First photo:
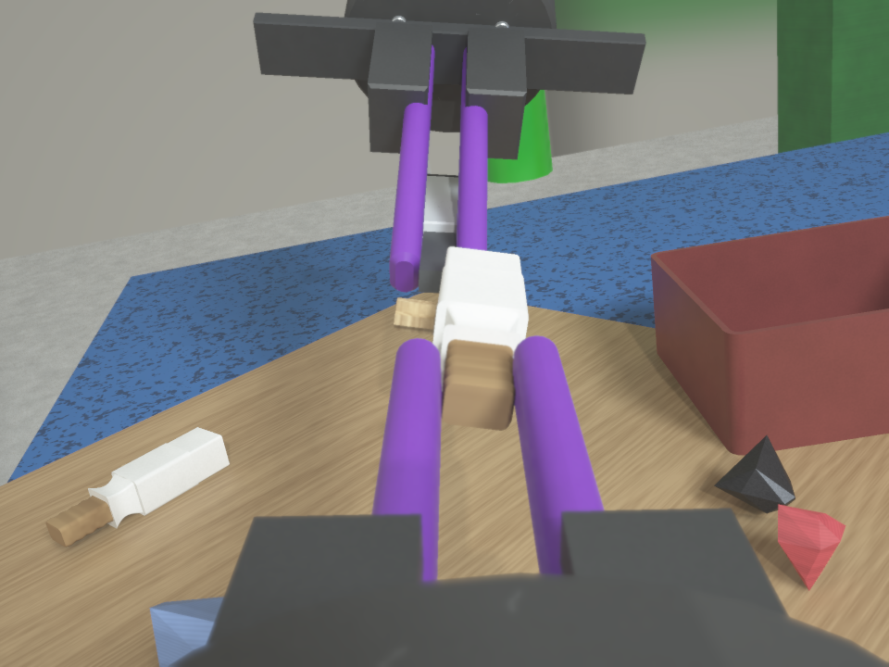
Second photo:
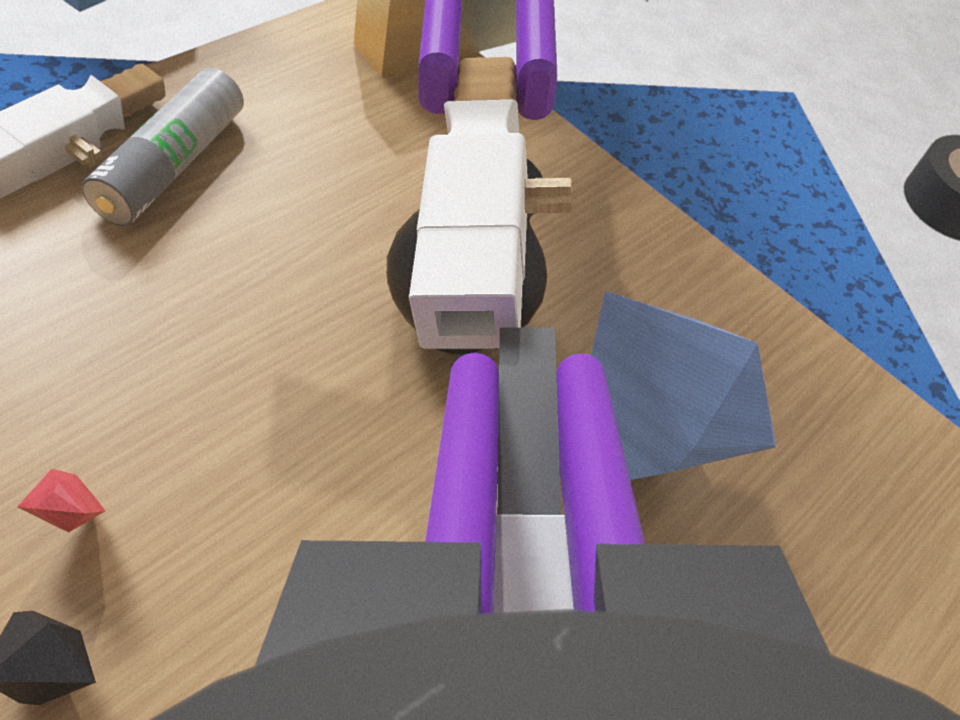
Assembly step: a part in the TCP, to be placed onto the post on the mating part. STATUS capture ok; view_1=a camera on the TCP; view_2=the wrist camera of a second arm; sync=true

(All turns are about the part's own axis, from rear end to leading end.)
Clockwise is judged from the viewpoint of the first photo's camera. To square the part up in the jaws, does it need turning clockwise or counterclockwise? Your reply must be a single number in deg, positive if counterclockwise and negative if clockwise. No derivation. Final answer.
8.1

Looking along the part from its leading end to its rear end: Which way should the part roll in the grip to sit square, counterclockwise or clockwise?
clockwise

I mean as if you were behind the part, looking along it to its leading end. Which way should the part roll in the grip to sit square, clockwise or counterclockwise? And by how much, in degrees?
8.1 degrees counterclockwise
